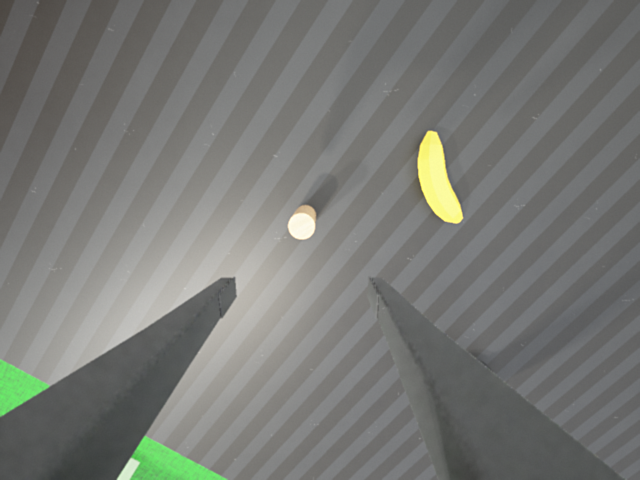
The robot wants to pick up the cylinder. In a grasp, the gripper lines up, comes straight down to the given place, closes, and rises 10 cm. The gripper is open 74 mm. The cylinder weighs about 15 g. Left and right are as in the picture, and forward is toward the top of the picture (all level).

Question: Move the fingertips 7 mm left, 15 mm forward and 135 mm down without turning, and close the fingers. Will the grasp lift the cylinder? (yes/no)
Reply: yes

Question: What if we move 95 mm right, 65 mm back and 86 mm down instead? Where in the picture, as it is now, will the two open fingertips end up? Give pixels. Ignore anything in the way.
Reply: (371, 312) and (450, 312)

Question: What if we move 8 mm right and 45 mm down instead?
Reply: (265, 260) and (367, 260)

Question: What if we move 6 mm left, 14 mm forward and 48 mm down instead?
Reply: (246, 241) and (349, 241)
